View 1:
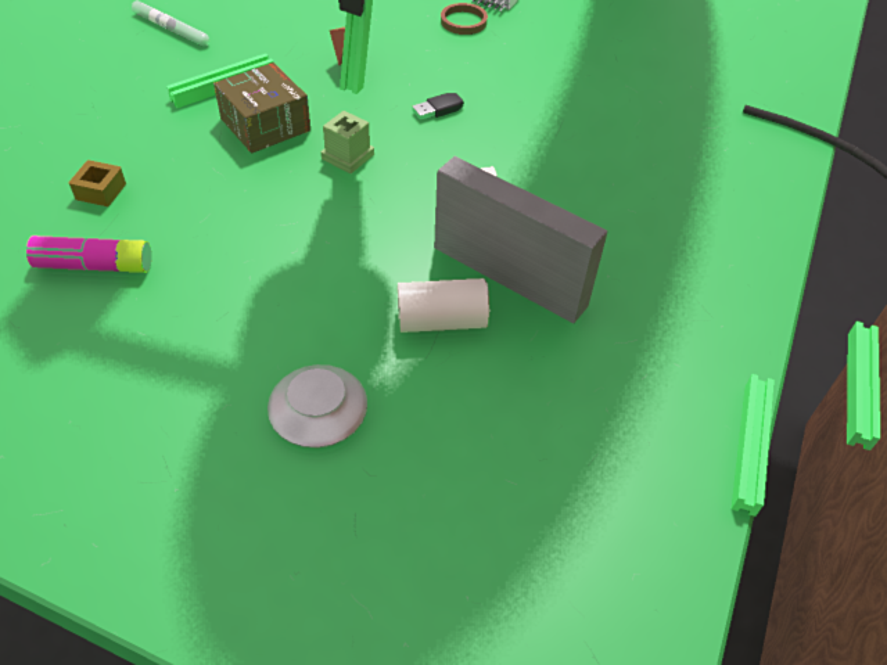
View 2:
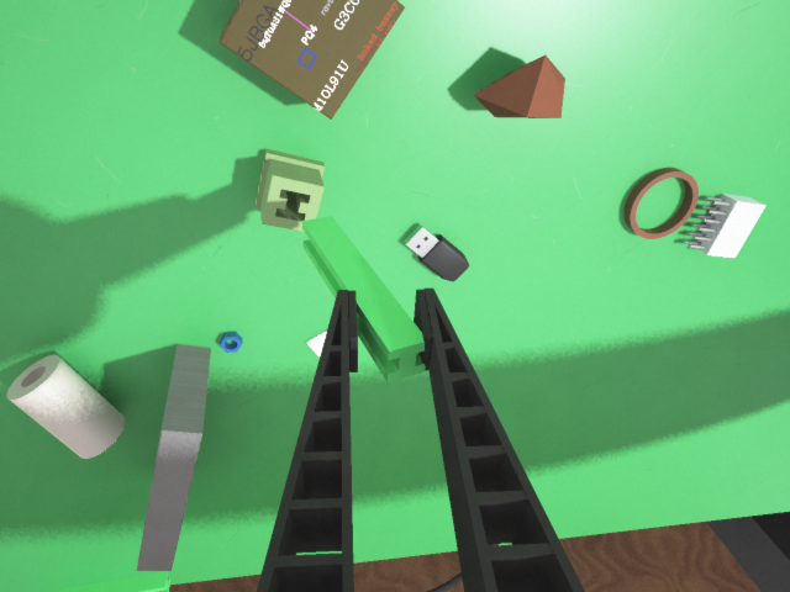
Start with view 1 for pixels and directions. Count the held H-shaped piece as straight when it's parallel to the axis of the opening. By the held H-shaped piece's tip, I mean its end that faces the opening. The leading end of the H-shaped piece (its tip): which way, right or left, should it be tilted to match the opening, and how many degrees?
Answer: Right, 8°
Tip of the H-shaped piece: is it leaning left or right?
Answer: Left.
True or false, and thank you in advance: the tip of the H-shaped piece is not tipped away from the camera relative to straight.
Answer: True
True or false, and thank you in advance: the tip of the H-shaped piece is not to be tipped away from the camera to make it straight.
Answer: False
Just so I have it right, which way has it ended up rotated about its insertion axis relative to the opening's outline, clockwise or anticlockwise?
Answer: Anticlockwise
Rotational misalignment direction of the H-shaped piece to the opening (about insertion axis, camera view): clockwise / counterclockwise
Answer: counterclockwise
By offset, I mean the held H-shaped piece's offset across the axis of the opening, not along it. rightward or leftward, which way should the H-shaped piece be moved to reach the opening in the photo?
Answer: leftward
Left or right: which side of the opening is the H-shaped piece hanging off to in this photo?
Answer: right
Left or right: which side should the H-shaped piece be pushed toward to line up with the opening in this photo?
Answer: left
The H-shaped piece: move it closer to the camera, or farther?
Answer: Closer
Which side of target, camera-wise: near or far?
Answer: Far.
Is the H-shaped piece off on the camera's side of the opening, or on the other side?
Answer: the other side
